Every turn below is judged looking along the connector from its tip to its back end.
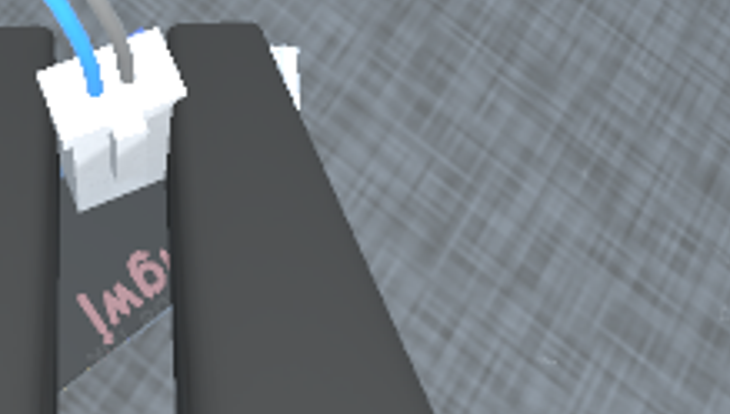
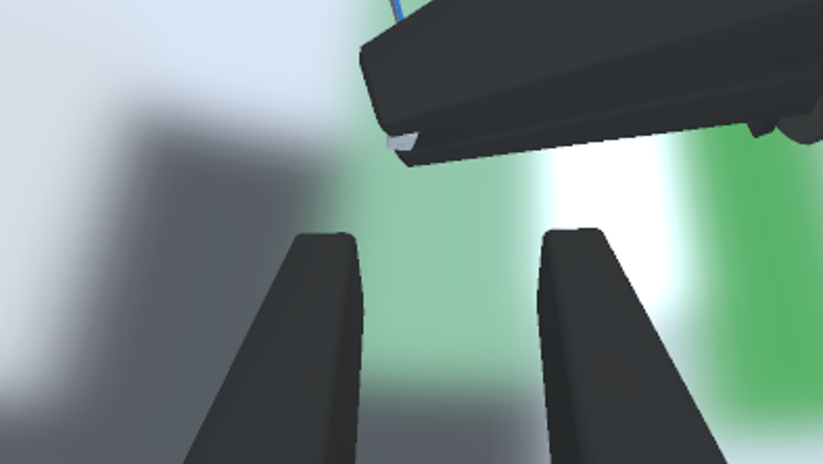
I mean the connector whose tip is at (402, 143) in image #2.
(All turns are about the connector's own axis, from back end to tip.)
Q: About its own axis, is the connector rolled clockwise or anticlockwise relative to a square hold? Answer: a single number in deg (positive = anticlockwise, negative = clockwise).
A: -21
